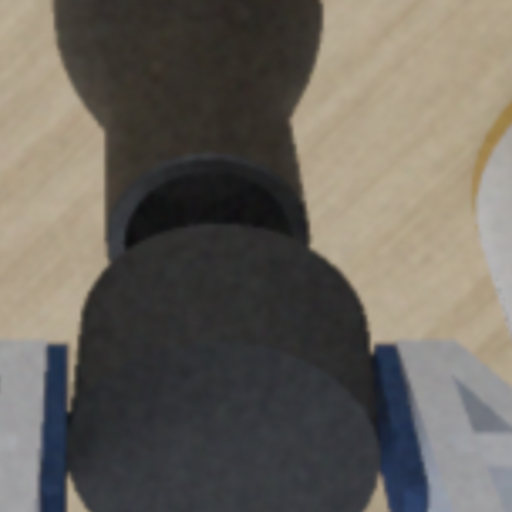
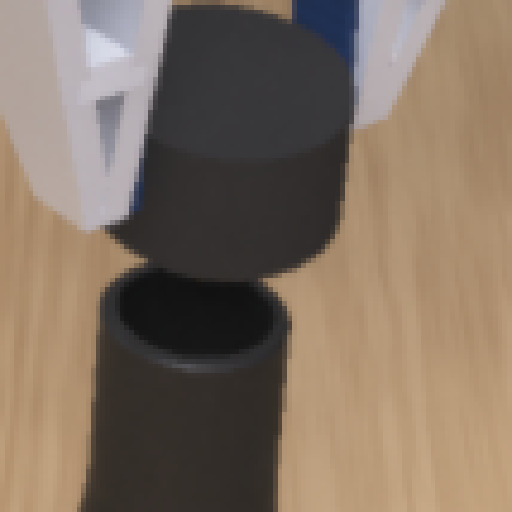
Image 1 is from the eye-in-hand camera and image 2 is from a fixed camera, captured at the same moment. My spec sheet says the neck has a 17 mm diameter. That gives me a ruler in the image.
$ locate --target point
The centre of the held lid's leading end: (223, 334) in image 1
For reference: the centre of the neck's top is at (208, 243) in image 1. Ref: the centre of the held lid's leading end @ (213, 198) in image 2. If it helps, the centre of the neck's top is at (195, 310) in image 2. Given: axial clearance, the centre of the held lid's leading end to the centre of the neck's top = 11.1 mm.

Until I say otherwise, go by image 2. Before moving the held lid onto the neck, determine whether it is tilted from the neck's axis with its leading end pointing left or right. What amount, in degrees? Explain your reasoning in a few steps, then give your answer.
Leading end at (213, 198)
10 mm back along its center line: (223, 103)
If it were straight, that would be at (221, 95)
The difference has a component of 2.3 px right
At about 11.69 px/mm, that's 2.3 / 11.69 = 0.2 mm
Its tail end leans asin(0.2 / 10) = 1° that way, so its leading end points left
Final answer: Left, 1 deg

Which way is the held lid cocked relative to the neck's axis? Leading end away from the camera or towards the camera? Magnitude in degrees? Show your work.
If it were straight, the held lid would be seen about 59° from end-on
It's seen about 52° from end-on
Its tail end leans 59 - 52 = 7° towards the camera, so its leading end points away from the camera
Final answer: Away, 7 deg

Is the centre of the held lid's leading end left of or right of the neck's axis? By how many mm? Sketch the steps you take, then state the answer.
Leading end at (213, 198), neck at (195, 310)
Gap along the axis ≈ 11.1 mm
Pushed straight on, it lands at (204, 311)
Its miss has a component of 9.0 px right
Scale that way ≈ 11.43 px/mm
Offset = 9.0 / 11.43 = 0.8 mm
Final answer: Right, 0.8 mm
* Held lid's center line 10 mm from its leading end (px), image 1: (222, 434)
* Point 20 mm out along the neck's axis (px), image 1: (222, 407)
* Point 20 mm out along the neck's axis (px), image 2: (211, 106)
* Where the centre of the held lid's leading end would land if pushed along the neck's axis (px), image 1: (215, 248)
